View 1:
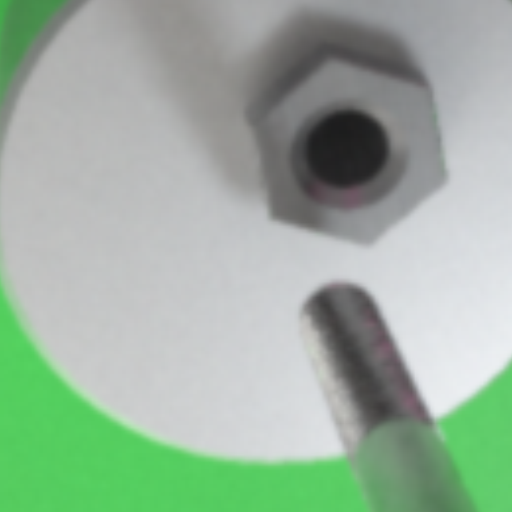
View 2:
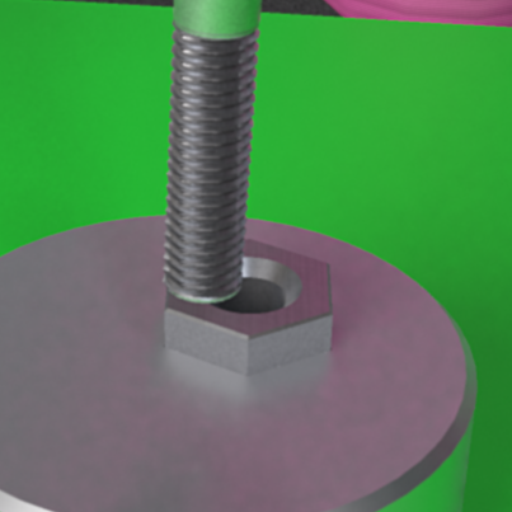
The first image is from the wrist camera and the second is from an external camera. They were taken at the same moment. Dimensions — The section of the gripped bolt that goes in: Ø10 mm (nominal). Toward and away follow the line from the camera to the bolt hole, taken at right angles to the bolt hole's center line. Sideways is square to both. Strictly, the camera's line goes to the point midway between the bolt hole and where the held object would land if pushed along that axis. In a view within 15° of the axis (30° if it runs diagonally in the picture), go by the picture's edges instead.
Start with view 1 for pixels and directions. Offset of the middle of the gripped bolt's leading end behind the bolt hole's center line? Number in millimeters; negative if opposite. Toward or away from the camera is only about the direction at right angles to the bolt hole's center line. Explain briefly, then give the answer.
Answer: View 1: tip at [338, 317], bolt hole at [349, 155]
View 2: tip at [202, 283], bolt hole at [248, 284]
Let g be the gap along the axis, d the offset away from view 1's camera, and s the offset to the right in view 1
s ≈ -8.0 mm
In view 1 it looks 17.4 mm out along the axis: 0.39 g + 0.92 d + 0.04 s = 17.4
In view 2 it looks 0.1 mm out along the axis: 0.85 g - 0.53 d + 0.08 s = 0.1
Solving: g = 10.2 mm, d = 14.9 mm
Answer: 14.9
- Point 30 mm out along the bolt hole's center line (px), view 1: [392, 256]
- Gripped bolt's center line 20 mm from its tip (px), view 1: [372, 395]
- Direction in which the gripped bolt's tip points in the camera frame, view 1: [-0.04, -0.32, 0.95]
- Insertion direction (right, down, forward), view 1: [0.00, -0.34, 0.94]
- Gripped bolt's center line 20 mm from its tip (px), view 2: [210, 137]
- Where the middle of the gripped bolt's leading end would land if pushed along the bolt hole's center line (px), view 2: [202, 350]
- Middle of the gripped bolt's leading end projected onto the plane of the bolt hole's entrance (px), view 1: [326, 281]
